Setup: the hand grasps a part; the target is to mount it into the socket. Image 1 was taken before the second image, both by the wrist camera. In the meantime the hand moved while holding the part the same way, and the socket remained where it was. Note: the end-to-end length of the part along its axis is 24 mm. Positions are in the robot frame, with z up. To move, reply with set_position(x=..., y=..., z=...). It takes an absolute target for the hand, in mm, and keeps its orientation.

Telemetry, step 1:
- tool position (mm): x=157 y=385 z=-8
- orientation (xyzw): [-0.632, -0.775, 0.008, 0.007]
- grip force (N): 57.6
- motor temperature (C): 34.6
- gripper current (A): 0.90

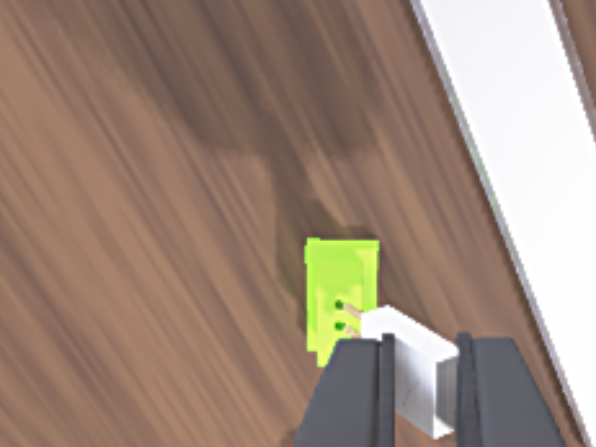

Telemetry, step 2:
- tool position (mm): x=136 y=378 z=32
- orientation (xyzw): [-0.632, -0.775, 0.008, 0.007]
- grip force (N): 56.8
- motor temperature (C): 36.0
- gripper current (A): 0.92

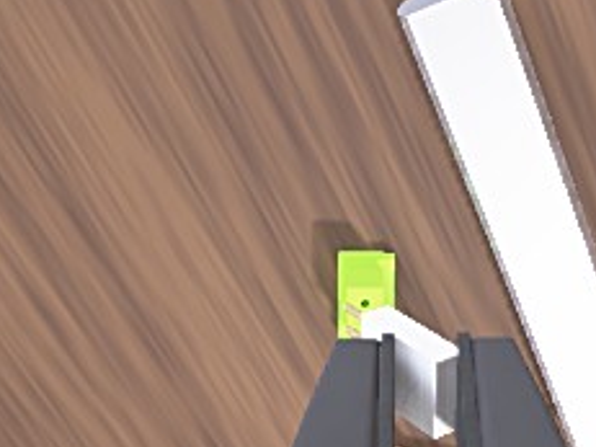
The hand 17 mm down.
set_position(x=136, y=378, z=15)
